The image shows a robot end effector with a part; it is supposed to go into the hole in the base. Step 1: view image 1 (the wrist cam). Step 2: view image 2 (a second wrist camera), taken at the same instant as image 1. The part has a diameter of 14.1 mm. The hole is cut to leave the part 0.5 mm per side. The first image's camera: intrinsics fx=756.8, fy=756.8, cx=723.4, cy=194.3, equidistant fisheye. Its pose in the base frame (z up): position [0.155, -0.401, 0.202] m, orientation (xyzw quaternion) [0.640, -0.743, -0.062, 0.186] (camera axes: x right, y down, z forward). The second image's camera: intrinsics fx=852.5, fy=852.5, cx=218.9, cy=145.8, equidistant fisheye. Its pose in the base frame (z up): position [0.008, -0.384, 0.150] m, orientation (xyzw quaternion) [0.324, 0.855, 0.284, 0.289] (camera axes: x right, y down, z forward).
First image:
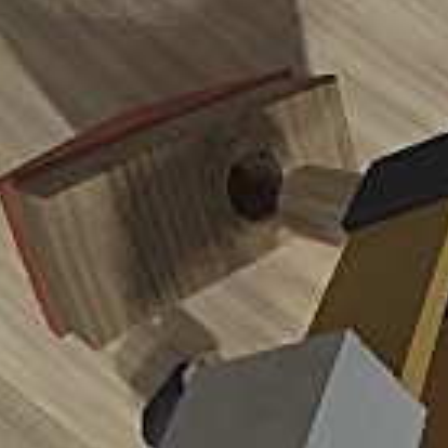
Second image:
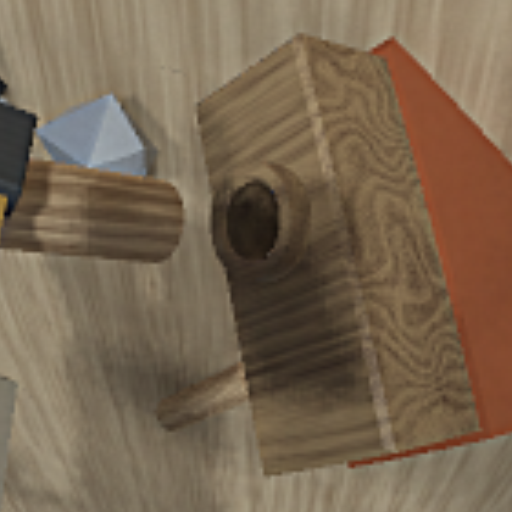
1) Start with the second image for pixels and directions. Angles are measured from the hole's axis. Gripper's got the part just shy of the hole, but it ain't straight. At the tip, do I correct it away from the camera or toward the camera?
Toward
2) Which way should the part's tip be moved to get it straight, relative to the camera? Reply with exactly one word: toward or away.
toward
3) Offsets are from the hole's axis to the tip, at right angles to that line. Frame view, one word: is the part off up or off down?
down
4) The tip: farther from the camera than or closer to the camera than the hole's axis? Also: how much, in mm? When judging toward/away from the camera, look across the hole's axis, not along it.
2 mm closer
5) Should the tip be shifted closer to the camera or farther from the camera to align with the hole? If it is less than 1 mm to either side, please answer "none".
farther
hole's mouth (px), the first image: [258, 186]
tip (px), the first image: [306, 201]
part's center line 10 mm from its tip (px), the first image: [337, 207]
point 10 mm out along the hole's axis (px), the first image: [280, 188]
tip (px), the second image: [156, 221]
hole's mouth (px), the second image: [248, 220]
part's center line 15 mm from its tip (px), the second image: [83, 212]
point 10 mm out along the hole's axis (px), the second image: [207, 218]
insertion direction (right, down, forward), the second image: [0.76, 0.11, 0.64]
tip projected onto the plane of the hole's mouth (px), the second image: [254, 227]
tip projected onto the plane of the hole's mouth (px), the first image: [253, 194]
